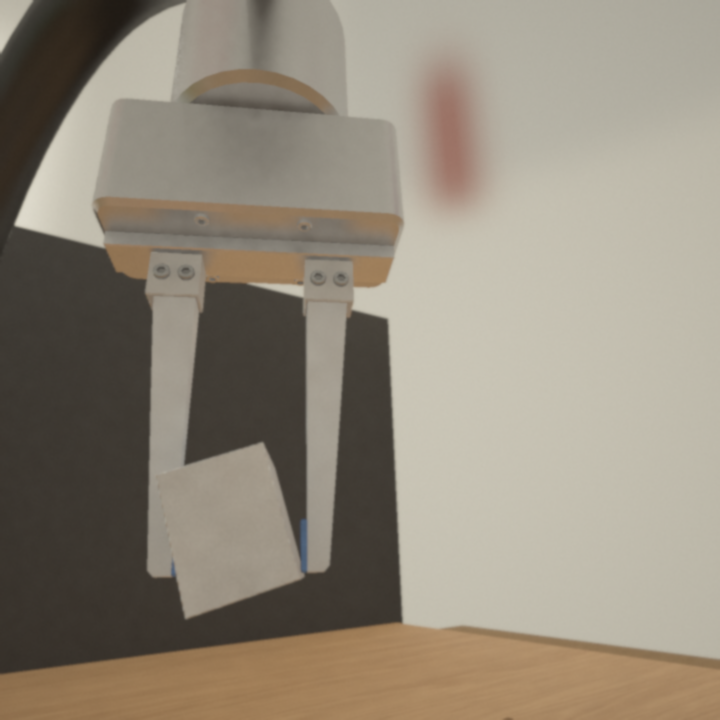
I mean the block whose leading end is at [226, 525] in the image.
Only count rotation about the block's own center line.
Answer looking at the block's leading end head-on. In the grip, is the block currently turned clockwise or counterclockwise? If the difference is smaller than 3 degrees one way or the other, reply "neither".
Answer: counterclockwise
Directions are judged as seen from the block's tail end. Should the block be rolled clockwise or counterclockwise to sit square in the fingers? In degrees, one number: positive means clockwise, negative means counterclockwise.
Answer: -16.5
